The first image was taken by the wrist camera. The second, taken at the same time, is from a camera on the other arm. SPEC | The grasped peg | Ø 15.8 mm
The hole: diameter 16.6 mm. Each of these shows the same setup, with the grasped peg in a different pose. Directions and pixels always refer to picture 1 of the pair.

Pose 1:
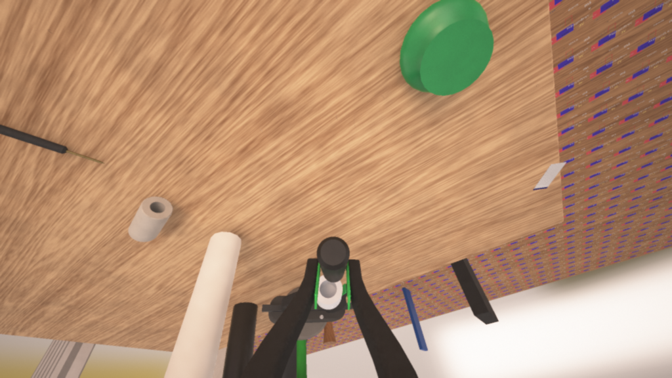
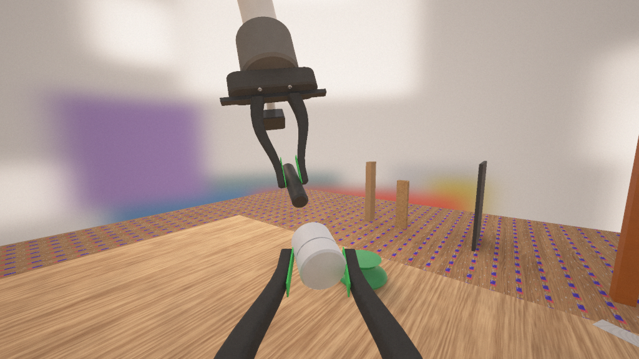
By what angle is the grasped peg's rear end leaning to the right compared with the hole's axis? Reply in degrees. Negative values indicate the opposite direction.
-0.6

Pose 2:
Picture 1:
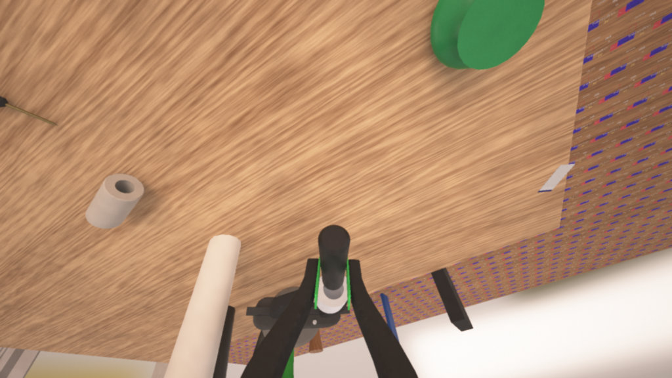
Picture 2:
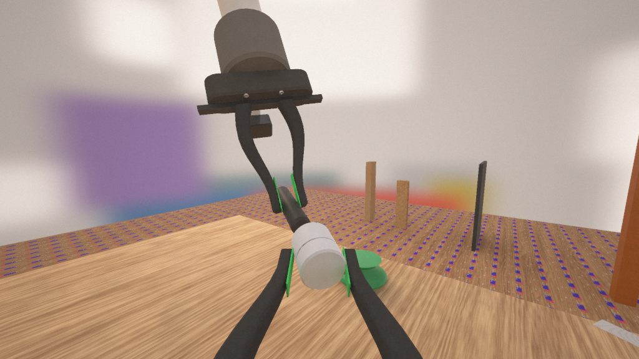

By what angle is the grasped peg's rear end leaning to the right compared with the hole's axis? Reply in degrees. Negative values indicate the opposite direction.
-5.2

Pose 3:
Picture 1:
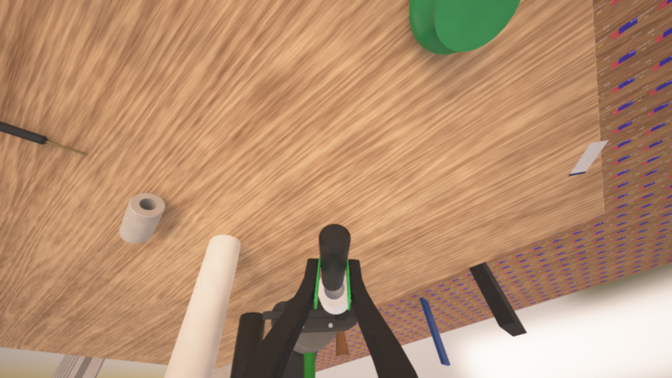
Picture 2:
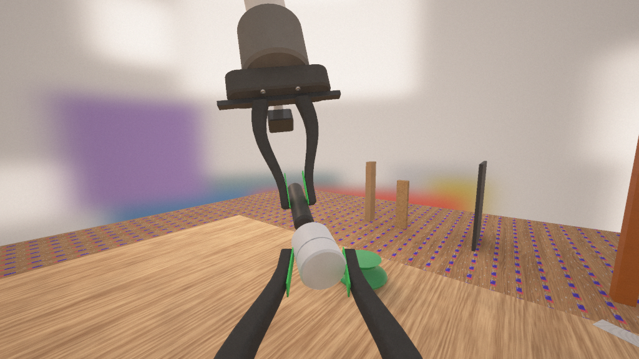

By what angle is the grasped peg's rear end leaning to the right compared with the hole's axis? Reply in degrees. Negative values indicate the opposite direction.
3.7

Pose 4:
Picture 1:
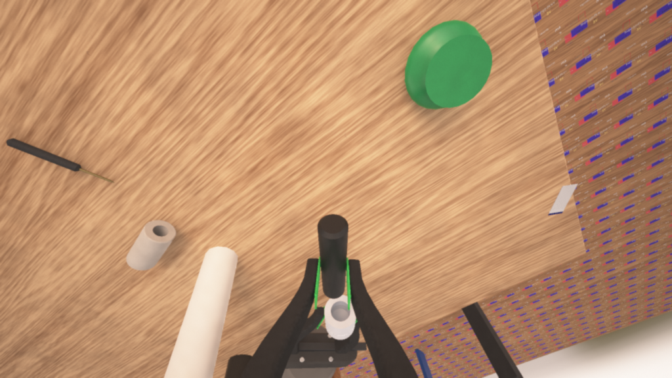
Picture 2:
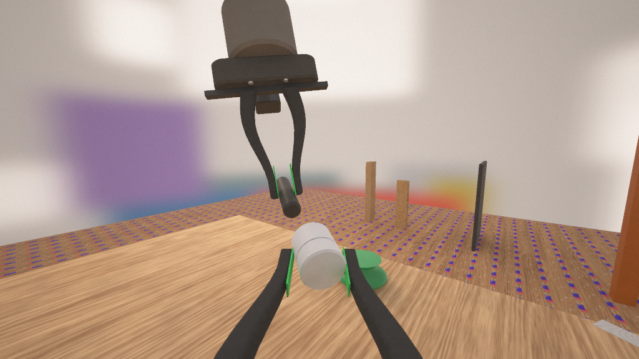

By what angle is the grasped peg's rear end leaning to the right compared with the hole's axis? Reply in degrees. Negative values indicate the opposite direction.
0.0
